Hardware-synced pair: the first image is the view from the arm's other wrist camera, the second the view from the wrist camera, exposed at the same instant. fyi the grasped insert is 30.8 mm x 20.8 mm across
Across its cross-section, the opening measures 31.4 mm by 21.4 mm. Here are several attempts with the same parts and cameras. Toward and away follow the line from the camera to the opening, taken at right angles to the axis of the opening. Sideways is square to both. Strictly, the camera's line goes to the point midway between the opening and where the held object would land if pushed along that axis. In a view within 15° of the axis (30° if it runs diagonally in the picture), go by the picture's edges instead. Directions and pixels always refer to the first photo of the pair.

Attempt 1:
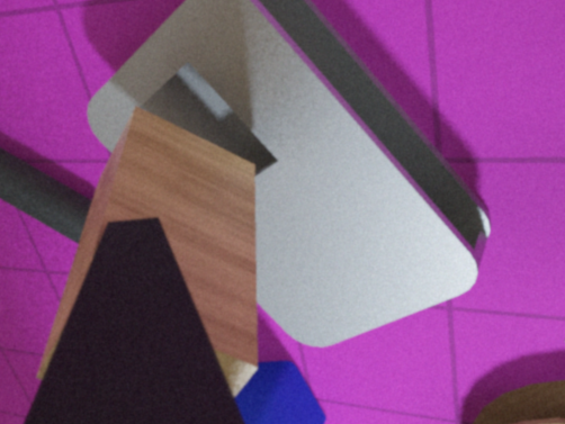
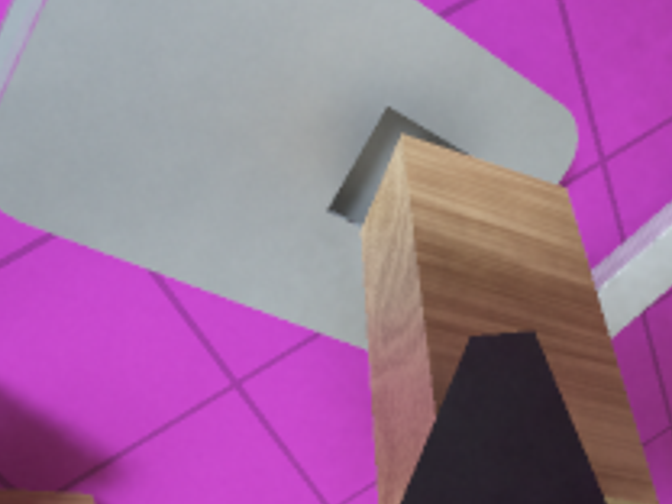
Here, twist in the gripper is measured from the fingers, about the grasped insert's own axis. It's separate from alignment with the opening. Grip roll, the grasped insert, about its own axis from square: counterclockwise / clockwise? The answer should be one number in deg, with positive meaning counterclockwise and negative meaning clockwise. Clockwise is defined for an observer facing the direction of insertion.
-31

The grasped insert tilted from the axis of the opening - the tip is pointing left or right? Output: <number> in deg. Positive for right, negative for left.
-13

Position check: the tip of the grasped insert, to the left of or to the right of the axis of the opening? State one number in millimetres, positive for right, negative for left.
0
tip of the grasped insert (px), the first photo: (175, 171)

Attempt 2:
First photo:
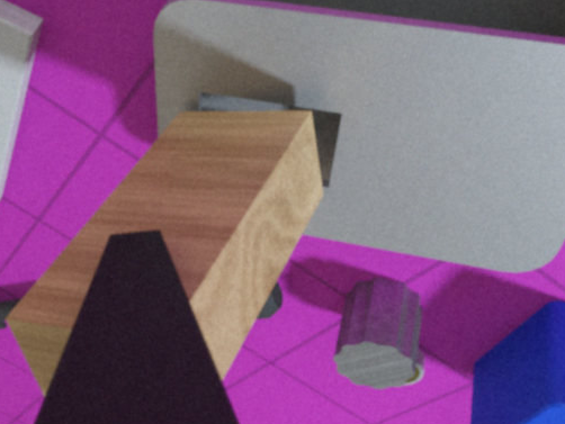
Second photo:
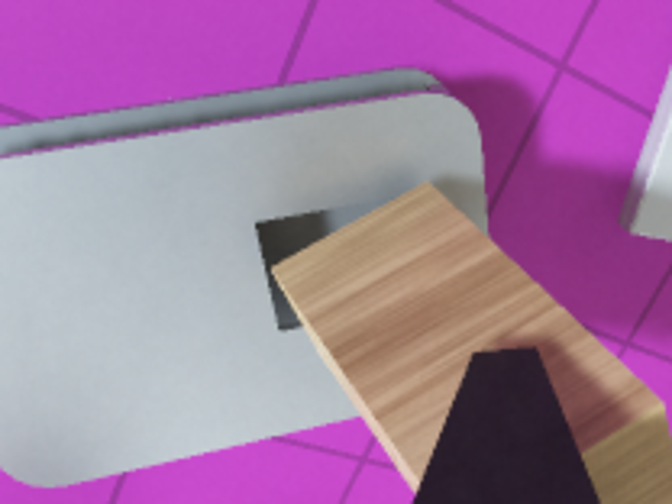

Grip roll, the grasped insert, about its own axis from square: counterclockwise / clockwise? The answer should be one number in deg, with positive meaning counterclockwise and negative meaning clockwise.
10

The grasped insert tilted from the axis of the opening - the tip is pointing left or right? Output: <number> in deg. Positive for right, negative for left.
10

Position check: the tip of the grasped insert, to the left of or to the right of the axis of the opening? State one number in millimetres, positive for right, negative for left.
-2
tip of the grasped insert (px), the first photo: (251, 152)
